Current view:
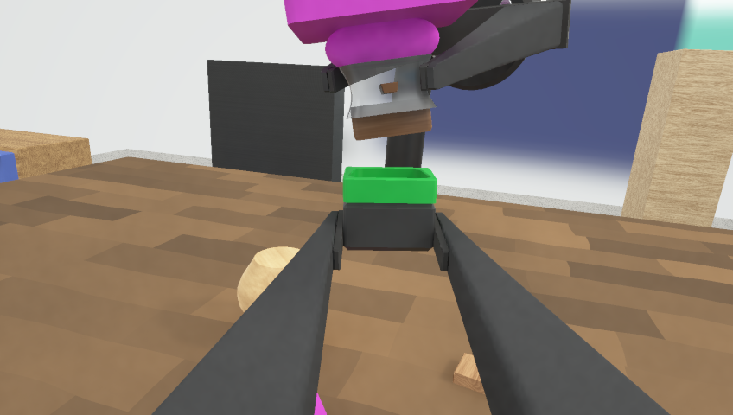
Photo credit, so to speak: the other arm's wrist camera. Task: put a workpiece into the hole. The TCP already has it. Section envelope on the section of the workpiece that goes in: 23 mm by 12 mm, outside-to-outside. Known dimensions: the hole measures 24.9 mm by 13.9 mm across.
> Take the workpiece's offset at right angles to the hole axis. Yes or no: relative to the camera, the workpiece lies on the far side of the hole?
No
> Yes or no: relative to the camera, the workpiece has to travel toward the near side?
No
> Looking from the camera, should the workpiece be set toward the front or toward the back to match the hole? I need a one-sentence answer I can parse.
It should be set toward the back.
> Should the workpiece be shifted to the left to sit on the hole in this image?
Yes
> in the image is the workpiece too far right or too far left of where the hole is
too far right
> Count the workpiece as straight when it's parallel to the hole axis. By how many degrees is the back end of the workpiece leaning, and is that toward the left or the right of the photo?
8.4°, toward the left.
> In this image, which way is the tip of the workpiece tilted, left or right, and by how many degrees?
Right, 8.4 degrees
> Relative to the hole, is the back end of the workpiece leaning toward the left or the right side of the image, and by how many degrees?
Toward the left side, 8.4 degrees
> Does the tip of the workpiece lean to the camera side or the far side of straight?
It leans to the camera side, by 3.6°.
